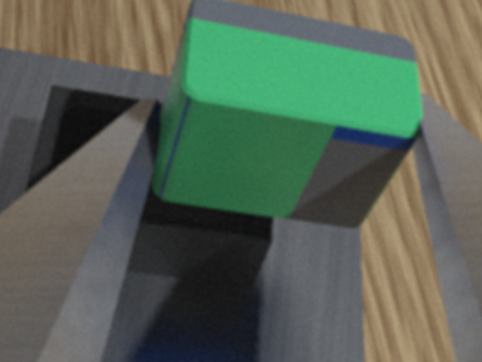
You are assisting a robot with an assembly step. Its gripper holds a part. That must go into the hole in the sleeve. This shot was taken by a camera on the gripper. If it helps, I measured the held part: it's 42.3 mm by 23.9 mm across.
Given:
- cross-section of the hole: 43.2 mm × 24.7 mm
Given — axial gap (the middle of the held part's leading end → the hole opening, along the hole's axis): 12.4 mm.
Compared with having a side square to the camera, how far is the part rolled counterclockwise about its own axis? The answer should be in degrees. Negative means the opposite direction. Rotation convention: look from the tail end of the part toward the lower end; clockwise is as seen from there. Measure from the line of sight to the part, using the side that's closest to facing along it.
18
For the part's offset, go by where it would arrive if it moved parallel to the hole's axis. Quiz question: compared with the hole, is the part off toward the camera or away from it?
Toward it
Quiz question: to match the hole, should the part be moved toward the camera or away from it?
Away from it
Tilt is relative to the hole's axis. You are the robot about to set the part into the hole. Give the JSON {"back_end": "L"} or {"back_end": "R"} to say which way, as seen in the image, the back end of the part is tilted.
{"back_end": "R"}
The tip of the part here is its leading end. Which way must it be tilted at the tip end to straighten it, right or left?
right
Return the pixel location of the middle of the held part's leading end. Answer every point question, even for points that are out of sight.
[262, 166]
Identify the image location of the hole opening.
[159, 159]
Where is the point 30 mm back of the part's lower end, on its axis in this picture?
[304, 69]
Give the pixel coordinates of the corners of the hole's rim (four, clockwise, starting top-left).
[64, 97], [262, 129], [257, 224], [42, 193]
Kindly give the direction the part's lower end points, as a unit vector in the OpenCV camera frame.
[-0.29, 0.60, 0.75]
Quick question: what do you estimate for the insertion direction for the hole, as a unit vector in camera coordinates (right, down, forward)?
[-0.25, 0.60, 0.75]
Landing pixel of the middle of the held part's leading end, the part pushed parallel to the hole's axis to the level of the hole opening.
[249, 199]
